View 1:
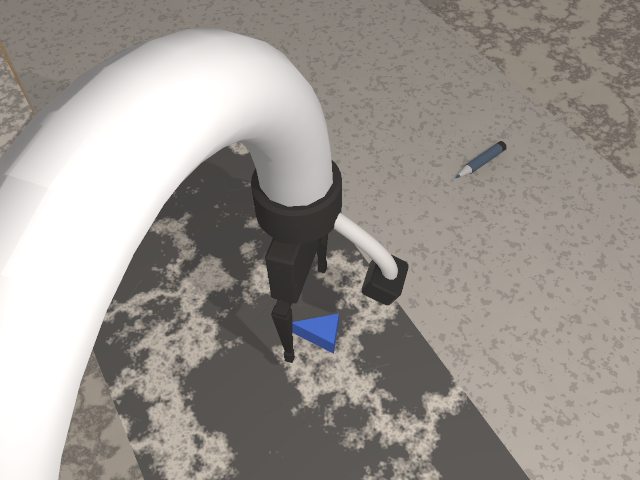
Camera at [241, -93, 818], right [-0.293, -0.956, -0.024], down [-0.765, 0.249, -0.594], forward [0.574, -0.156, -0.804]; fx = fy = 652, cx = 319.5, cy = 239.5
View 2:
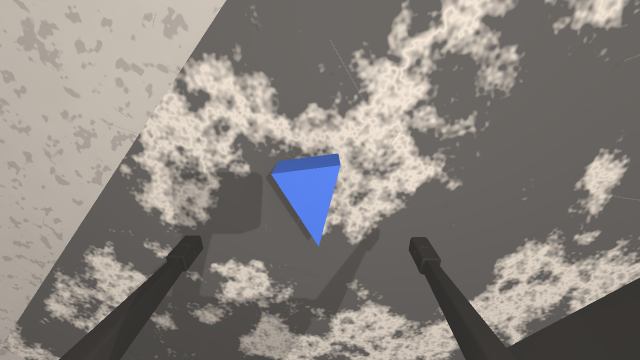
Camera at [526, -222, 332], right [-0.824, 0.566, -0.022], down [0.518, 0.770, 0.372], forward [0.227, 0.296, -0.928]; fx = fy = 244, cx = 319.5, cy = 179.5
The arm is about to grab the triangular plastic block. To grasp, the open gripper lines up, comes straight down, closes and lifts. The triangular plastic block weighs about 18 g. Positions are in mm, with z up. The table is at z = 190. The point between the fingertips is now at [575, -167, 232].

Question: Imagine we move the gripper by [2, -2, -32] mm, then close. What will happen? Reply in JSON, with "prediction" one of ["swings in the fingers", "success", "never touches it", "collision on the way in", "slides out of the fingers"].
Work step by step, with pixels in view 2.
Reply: Open fingertips: [221, 209] and [387, 210]
Their height above the table: 9 mm
Way in: clear.
The fingers overlap it by 13 mm from their tips.
Width at the pads: 14 mm
Once gripped, the pads press on it about 20° from head-on.
Weight: about 18 g
Center of mass: [311, 189], 15 mm horizontally from the middle of where it's gripped
The pads can hold that.
Answer: {"prediction": "success"}
